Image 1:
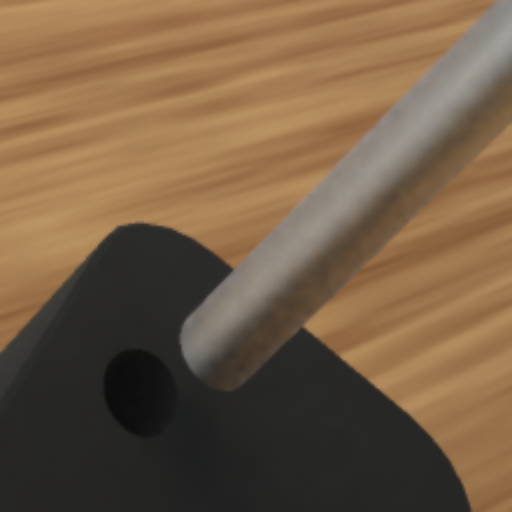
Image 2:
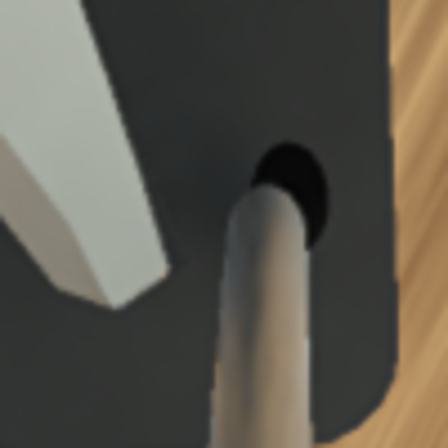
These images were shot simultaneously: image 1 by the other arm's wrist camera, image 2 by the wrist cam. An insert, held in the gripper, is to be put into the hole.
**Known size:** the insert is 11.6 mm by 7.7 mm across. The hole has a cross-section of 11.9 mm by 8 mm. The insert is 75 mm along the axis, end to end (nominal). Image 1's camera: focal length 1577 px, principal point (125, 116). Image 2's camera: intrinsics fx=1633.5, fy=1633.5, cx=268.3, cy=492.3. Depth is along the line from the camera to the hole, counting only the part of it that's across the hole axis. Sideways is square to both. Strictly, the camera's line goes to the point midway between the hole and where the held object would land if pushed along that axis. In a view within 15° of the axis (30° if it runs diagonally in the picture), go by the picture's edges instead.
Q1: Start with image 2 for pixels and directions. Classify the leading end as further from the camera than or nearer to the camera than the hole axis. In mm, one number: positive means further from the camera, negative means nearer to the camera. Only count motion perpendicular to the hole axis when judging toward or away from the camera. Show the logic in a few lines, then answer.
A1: Image 2: leading end at (265, 242), hole at (290, 199)
Image 1: leading end at (216, 349), hole at (141, 391)
Let g be the gap along the axis, d the offset away from image 2's camera, and s the offset to the right in image 2
s ≈ -2.3 mm
In image 2 it looks 4.1 mm out along the axis: 0.31 g + 0.95 d + 0.02 s = 4.1
In image 1 it looks 7.6 mm out along the axis: 0.81 g + 0.58 d - 0.07 s = 7.6
Solving: g = 7.9 mm, d = 1.8 mm
Final answer: 1.8

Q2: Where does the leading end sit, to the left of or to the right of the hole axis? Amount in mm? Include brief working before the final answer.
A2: Leading end at (265, 242), hole at (290, 199)
Gap along the axis ≈ 7.8 mm
Pushed straight in, it lands at (266, 216)
Its miss has a component of 23.0 px to the left
Scale that way ≈ 9.84 px/mm
Offset = 23.0 / 9.84 = 2.3 mm
Final answer: Left, 2.3 mm

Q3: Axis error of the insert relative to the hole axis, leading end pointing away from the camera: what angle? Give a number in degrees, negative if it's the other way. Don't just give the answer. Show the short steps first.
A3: Leading end at (265, 242)
30 mm back along its center line: (262, 383)
If it were straight, that would be at (261, 366)
The difference has a component of 17.2 px further from the camera
At about 11.21 px/mm, that's 17.2 / 11.21 = 1.5 mm
Its back end leans asin(1.5 / 30) = 3° that way, so its leading end points nearer to the camera
Final answer: -3

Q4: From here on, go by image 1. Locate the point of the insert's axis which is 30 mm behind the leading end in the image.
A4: (436, 129)

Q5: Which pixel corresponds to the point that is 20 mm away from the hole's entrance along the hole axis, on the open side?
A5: (274, 259)

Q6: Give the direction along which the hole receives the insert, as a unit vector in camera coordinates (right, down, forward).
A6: [-0.57, 0.66, 0.48]

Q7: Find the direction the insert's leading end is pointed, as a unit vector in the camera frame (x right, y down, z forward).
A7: [-0.59, 0.68, 0.44]

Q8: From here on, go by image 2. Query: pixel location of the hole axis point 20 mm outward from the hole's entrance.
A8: (290, 268)

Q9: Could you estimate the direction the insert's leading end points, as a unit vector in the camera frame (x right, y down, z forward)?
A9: [0.01, -0.52, 0.86]

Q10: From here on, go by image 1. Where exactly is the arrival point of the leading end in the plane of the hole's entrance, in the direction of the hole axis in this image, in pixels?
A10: (166, 398)

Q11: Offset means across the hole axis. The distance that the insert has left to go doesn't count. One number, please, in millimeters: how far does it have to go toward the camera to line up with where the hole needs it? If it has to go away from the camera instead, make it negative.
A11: +2.2 mm

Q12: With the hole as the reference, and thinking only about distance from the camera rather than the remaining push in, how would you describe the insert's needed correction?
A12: Closer to the camera
